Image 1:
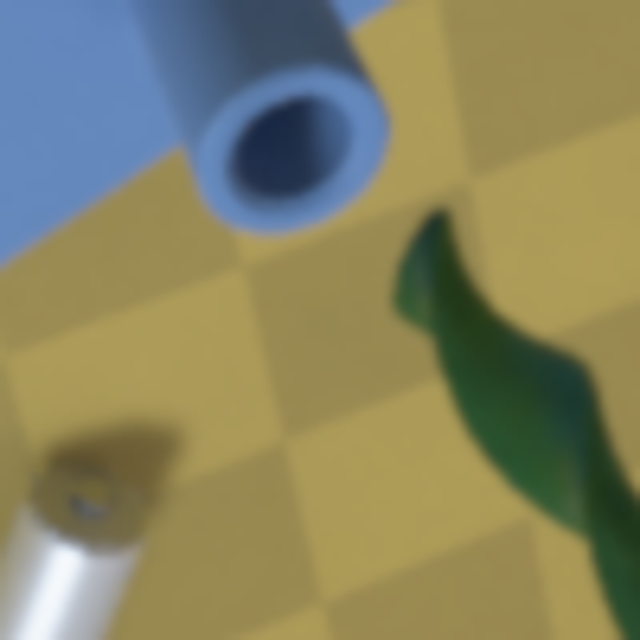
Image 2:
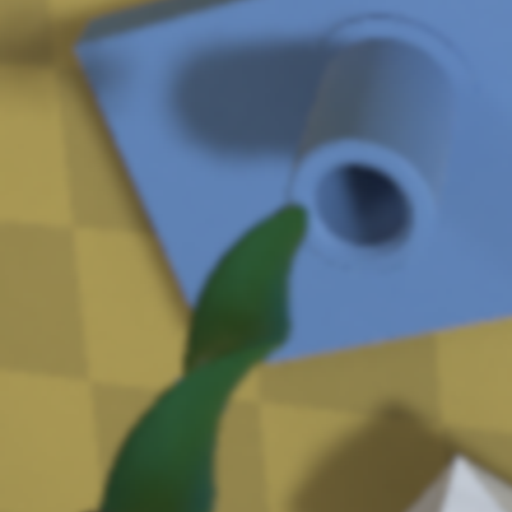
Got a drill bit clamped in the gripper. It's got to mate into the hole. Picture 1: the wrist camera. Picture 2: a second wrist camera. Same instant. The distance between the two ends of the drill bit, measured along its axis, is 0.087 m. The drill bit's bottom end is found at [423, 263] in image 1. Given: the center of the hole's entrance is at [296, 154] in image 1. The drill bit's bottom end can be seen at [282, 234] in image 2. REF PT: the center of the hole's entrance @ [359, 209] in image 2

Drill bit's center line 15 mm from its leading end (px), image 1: [527, 398]
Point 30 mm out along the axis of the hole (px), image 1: [443, 481]
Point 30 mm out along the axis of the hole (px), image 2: [307, 404]
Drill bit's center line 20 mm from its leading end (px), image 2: [212, 383]
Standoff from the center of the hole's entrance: 10.5 mm
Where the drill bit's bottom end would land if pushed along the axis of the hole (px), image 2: [301, 175]
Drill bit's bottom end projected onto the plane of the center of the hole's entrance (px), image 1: [373, 161]
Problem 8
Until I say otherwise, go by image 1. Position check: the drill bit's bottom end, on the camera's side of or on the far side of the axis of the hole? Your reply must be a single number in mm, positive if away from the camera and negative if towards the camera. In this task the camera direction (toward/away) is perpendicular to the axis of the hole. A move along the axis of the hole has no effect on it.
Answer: 3.8
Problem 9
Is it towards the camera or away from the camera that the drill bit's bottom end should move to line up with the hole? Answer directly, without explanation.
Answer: Towards
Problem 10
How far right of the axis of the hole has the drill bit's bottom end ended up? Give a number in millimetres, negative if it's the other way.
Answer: 4.4
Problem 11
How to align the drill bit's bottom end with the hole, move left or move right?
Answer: Left
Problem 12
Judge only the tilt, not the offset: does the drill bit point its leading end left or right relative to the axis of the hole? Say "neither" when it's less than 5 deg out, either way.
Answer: Left
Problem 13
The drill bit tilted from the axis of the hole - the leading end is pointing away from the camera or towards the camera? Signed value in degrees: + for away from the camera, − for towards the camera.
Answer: 4
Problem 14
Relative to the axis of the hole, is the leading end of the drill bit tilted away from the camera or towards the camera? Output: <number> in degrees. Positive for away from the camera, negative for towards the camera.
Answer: 4
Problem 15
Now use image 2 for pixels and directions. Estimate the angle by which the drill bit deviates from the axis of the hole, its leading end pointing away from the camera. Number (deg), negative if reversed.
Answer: -7
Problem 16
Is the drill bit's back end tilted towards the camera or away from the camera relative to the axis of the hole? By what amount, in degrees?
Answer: 7 deg away
